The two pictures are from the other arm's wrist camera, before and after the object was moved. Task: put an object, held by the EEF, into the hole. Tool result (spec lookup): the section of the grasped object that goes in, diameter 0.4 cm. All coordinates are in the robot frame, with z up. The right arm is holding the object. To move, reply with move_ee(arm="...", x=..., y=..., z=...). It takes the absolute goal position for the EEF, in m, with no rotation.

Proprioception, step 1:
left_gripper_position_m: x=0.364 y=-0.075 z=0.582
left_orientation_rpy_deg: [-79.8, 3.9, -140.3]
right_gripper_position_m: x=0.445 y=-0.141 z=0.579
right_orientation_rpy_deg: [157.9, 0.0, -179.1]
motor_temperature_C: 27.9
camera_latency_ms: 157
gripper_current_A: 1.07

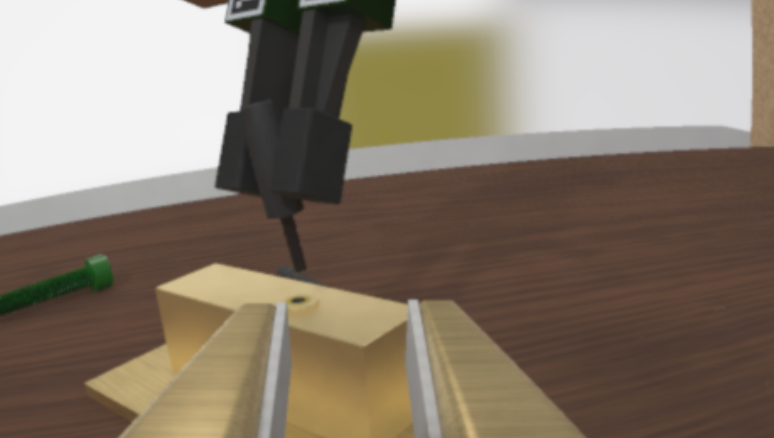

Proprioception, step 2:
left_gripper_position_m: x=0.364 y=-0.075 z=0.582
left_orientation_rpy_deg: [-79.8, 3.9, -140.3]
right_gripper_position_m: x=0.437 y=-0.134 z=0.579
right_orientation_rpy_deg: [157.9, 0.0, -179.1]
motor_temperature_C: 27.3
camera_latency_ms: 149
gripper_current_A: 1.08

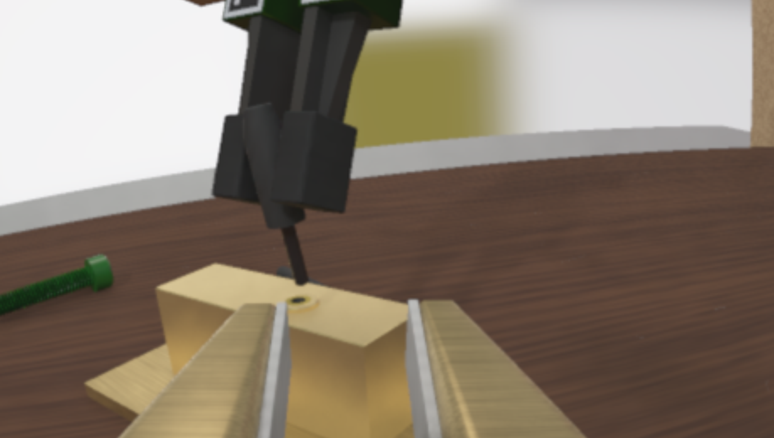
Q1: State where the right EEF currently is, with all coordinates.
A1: x=0.437 y=-0.134 z=0.579
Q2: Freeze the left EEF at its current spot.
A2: move_ee(arm="left", x=0.364, y=-0.075, z=0.582)
